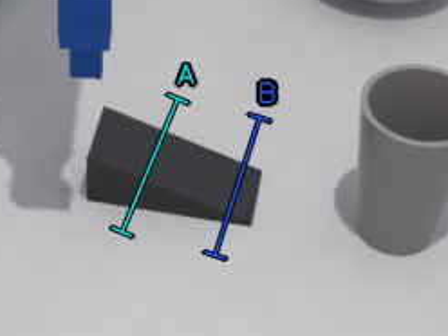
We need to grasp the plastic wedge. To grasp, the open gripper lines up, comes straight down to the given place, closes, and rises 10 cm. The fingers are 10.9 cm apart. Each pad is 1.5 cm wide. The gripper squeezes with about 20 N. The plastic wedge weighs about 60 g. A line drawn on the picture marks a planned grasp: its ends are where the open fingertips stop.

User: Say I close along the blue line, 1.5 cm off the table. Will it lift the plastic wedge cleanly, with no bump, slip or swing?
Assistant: No
